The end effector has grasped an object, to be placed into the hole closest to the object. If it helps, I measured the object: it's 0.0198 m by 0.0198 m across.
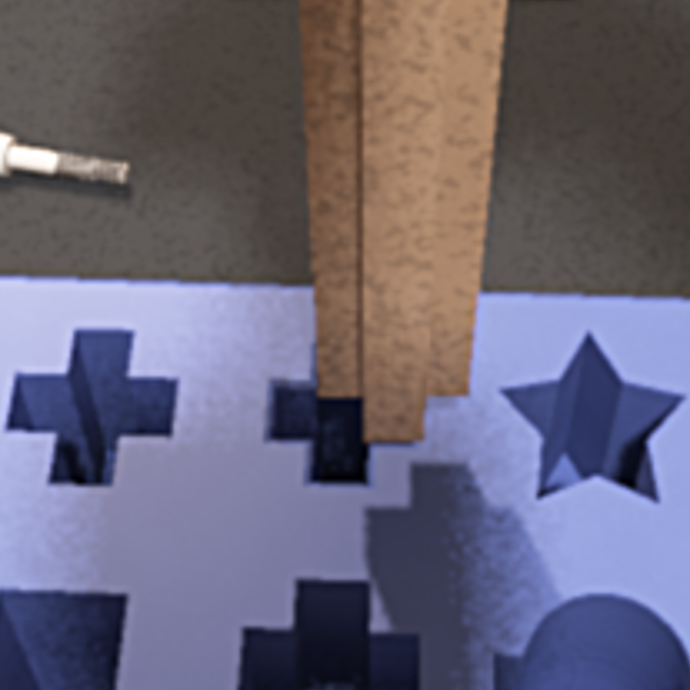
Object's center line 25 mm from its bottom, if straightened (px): [395, 273]
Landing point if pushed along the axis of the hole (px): [392, 432]
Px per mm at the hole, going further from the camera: 6.6
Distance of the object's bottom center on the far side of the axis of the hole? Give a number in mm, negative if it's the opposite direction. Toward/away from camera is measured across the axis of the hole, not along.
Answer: -2.8
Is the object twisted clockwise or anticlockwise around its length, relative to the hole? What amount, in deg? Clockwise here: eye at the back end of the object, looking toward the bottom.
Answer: 2° anticlockwise
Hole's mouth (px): [342, 413]
